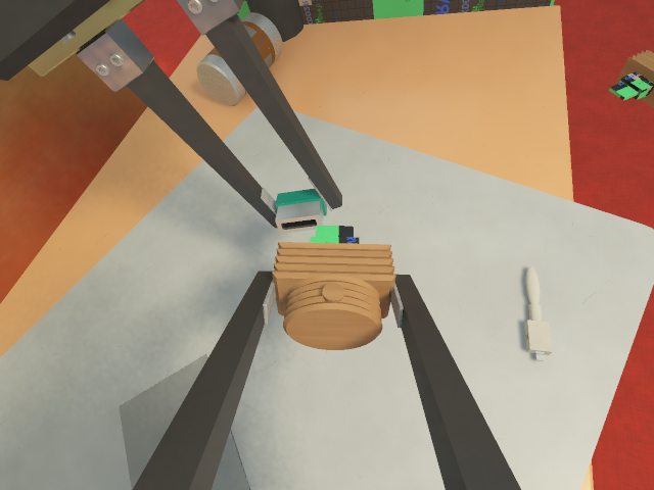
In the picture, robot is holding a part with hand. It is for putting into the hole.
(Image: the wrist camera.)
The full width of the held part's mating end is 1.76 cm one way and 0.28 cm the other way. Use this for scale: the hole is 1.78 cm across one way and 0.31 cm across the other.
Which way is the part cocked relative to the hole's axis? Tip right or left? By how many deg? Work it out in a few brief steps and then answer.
Tip at [334, 227]
50 mm back along its center line: [332, 313]
If it were straight, that would be at [332, 313]
The difference has a component of 0.2 px right
At about 2.67 px/mm, that's 0.2 / 2.67 = 0.1 mm
Its tail end leans asin(0.1 / 50) = 0° that way
Answer: 0 deg
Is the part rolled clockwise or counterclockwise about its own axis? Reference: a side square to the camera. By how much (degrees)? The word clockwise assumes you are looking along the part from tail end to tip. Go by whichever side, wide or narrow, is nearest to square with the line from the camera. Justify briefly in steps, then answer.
Across its tip, its midline runs from [317, 227] to [352, 228]
Square to the camera, that would run from [317, 227] to [352, 228]
So it's rolled about 0°
Answer: 0 deg
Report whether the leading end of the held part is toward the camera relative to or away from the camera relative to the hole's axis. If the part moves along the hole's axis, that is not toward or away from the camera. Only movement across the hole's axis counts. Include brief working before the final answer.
Tip at [334, 227], hole at [299, 224]
Gap along the axis ≈ 17.9 mm
Pushed straight in, it lands at [335, 205]
Its miss has a component of 22.1 px toward the camera
Scale that way ≈ 1.49 px/mm
Offset = 22.1 / 1.49 = 14.8 mm
Answer: Toward
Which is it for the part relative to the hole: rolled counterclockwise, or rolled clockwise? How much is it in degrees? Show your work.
Across its tip, its midline runs from [317, 227] to [352, 228]
Matched to the hole, that would run from [317, 229] to [352, 225]
So it's rolled about 11° clockwise
Answer: Clockwise, 11 deg
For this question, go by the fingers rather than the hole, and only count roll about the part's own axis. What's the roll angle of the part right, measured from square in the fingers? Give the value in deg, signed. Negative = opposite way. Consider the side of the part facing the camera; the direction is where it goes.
0
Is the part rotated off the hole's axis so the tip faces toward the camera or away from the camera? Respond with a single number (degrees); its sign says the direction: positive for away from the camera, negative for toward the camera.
0
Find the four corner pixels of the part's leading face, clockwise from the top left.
[317, 225], [352, 226], [352, 230], [317, 229]
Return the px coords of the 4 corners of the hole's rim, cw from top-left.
[282, 224], [314, 220], [315, 224], [283, 228]
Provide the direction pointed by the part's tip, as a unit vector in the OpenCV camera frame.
[0.03, -0.68, 0.73]
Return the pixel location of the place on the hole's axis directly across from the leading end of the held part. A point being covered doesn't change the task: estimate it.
[295, 246]
